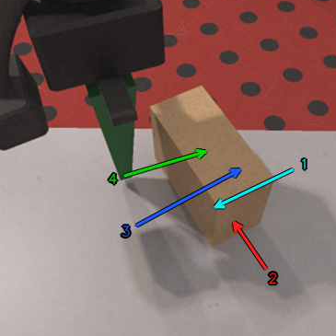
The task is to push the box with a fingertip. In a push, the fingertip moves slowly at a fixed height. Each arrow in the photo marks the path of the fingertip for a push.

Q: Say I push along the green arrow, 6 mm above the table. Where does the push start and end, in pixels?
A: From (125, 175) to (204, 151)

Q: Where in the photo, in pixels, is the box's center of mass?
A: (207, 167)

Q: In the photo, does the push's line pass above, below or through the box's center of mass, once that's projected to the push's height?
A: Above it

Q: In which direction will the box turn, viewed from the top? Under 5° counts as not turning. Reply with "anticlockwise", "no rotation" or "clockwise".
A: clockwise
